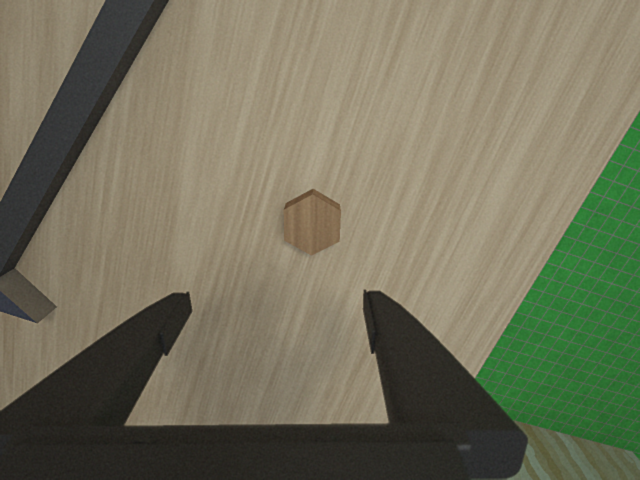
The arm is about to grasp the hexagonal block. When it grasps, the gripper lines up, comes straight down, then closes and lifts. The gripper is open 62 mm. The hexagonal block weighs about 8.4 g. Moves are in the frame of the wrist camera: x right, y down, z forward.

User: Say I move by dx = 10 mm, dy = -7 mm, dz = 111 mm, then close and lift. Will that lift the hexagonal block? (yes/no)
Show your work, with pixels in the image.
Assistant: Open fingertips: (264, 263) and (359, 262)
Their height above the table: 5 mm
Way in: clear.
Between the pads: nothing. They close 5 mm to the side of it.
Answer: no

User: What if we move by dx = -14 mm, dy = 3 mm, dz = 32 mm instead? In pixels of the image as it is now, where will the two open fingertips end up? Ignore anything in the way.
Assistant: (184, 296) and (324, 295)

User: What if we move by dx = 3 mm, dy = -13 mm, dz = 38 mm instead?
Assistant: (226, 258) and (360, 257)
